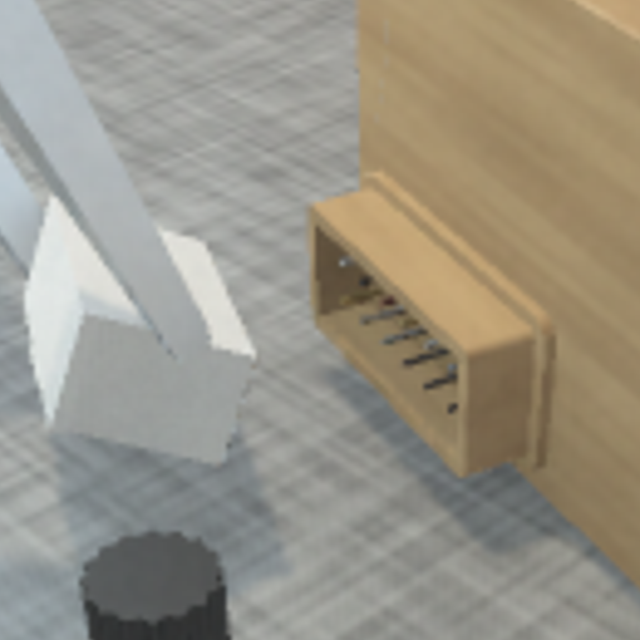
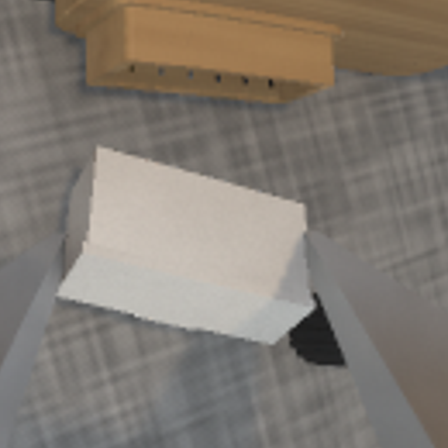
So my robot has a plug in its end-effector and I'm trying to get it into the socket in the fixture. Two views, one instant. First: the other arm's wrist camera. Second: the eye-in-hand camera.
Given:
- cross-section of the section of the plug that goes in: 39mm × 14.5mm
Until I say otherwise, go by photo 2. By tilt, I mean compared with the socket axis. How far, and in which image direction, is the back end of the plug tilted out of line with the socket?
2° to the left

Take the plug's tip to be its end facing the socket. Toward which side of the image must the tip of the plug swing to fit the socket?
Left

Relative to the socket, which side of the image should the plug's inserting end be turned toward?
Left

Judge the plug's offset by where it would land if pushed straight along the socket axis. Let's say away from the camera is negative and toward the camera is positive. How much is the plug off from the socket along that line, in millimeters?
+4.3 mm

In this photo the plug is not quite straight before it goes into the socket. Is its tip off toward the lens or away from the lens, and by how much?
Away from the lens, 29°

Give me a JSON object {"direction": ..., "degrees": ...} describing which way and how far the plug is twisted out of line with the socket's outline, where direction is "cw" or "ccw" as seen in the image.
{"direction": "ccw", "degrees": 5}

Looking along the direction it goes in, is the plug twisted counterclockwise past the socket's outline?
Yes.

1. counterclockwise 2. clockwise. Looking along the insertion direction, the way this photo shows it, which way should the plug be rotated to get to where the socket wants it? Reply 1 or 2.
2

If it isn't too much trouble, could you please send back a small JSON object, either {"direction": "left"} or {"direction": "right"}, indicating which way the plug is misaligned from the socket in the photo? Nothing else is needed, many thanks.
{"direction": "left"}

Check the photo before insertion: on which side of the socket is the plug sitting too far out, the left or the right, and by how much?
The left, 4.9 mm

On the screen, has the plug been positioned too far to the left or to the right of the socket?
It has been positioned too far to the left.

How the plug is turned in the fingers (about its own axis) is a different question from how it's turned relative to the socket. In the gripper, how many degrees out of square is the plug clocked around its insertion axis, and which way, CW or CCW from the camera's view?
23° CW

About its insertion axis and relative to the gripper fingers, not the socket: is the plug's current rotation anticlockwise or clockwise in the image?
clockwise

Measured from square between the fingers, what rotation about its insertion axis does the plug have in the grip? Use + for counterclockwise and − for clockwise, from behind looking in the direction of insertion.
-23°
